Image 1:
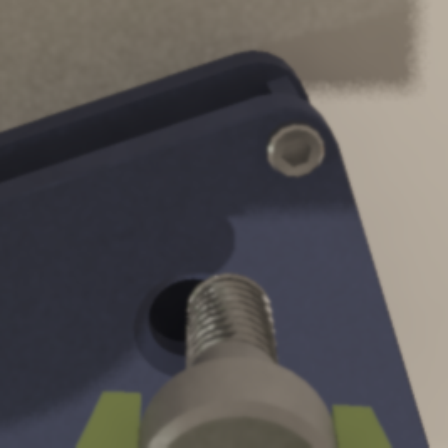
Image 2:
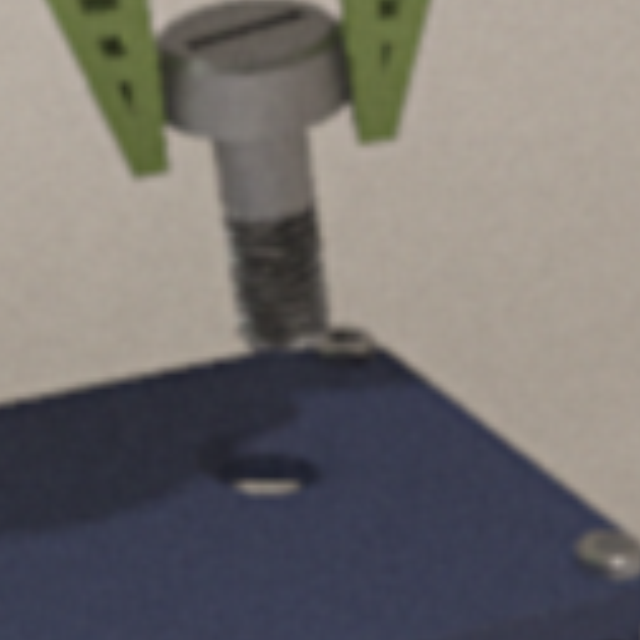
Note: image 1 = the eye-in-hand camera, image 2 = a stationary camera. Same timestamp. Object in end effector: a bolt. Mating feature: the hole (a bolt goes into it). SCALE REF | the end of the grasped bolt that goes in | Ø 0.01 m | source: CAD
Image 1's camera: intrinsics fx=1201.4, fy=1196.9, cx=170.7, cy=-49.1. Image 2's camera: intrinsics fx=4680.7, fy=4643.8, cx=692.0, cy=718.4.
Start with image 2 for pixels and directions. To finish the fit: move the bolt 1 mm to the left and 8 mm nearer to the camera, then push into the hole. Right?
Not yet. Tilt the bolt's tail end 7° to the right, pivoting on its tip. Then make that move, and push it straight in.
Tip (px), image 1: [229, 309]
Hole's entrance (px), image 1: [192, 326]
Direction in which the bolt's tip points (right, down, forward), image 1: [0.02, -0.22, 0.97]
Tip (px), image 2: [285, 332]
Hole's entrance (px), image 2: [269, 458]
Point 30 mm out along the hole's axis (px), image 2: [272, 187]
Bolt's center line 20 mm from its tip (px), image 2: [262, 153]
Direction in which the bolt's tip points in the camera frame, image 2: [0.07, 0.86, 0.51]
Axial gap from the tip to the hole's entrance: 10 mm
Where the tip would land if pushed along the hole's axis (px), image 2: [284, 423]
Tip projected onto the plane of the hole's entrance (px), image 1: [216, 267]
